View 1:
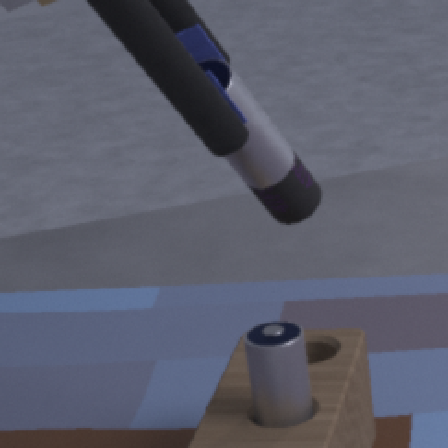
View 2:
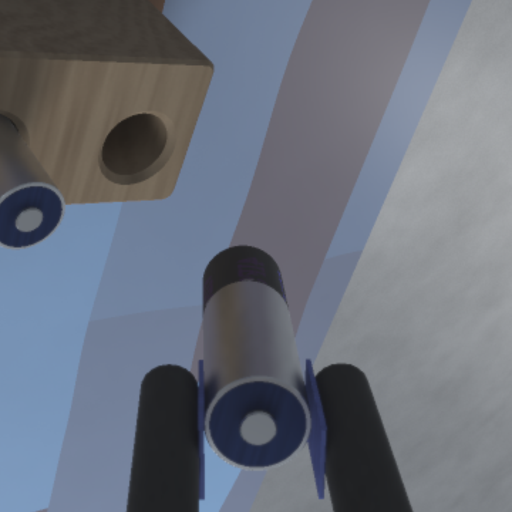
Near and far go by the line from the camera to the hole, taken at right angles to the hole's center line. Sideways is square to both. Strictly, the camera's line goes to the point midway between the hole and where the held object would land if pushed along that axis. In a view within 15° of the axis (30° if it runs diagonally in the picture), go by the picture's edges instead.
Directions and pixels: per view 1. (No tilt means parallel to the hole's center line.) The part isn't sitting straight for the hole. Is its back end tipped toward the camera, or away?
Toward
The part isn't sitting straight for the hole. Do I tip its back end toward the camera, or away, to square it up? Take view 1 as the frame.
Away
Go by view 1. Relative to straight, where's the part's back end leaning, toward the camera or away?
It's leaning toward the camera.
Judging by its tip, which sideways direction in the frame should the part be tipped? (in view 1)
Left
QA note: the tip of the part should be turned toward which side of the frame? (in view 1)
Left
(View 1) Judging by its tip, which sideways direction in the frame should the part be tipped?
Left
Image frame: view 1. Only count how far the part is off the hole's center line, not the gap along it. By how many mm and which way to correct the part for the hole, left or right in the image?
2.2 mm left
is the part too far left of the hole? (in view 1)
no
